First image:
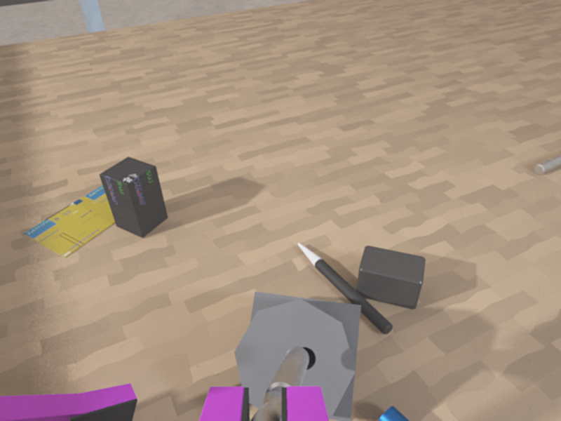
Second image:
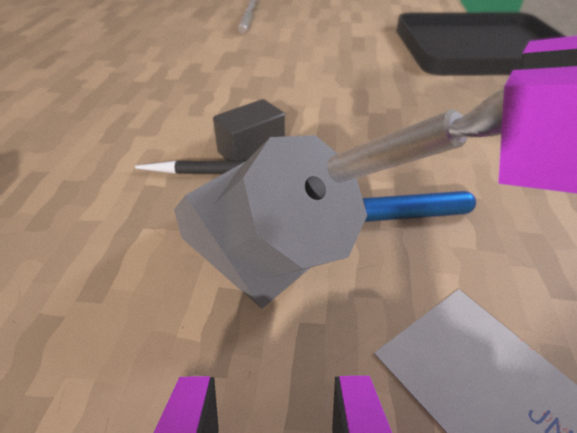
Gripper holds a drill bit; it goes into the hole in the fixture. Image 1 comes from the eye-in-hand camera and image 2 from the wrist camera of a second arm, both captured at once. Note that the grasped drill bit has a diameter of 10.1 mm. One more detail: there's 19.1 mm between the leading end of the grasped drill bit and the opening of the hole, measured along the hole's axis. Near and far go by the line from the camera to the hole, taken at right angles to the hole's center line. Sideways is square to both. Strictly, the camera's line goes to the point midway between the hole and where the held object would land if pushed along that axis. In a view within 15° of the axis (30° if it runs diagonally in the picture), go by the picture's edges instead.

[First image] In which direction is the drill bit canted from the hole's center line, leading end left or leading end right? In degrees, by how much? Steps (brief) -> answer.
Leading end at [297, 357]
50 mm back along its center line: [280, 399]
If it were straight, that would be at [281, 375]
The difference has a component of 2.0 px left
At about 3.15 px/mm, that's 2.0 / 3.15 = 0.6 mm
Its rear end leans asin(0.6 / 50) = 1° that way, so its leading end points right
Answer: right, 1 degree
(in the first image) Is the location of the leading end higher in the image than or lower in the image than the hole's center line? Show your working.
Leading end at [297, 357], hole at [304, 358]
Gap along the axis ≈ 19.1 mm
Pushed straight in, it lands at [301, 353]
Its miss has a component of 5.0 px toward the top of the picture
Scale that way ≈ 2.24 px/mm
Offset = 5.0 / 2.24 = 2.2 mm
Answer: higher
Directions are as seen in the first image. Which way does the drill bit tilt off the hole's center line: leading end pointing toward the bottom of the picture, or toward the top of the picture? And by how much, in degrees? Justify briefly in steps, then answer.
Leading end at [297, 357]
50 mm back along its center line: [280, 399]
If it were straight, that would be at [281, 375]
The difference has a component of 25.1 px toward the bottom of the picture
At about 3.4 px/mm, that's 25.1 / 3.4 = 7.4 mm
Its rear end leans asin(7.4 / 50) = 9° that way, so its leading end points toward the top of the picture
Answer: up, 9 degrees
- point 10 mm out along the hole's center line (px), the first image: [303, 361]
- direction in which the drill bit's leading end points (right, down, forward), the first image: [0.15, 0.07, 0.99]
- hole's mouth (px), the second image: [315, 188]
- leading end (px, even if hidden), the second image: [336, 169]
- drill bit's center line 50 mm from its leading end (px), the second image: [460, 126]
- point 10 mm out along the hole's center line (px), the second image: [328, 180]
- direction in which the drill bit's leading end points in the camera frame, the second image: [-0.54, 0.12, 0.83]
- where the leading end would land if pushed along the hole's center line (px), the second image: [309, 186]
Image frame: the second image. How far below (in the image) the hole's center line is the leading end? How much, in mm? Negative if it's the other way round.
-1.9
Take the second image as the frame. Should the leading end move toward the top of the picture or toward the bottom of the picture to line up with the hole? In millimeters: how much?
down, 1.9 mm
